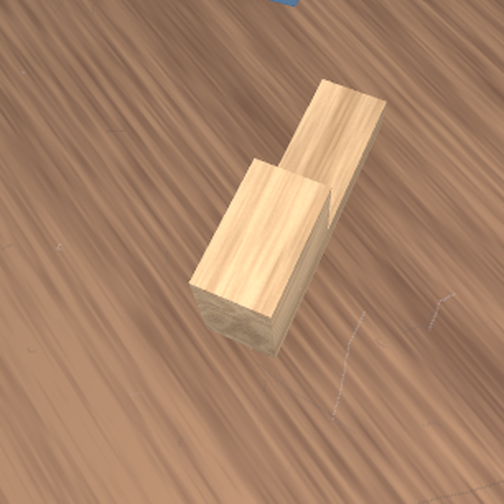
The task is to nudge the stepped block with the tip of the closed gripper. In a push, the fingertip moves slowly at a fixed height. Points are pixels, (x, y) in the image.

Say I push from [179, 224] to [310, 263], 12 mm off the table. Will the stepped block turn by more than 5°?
Yes
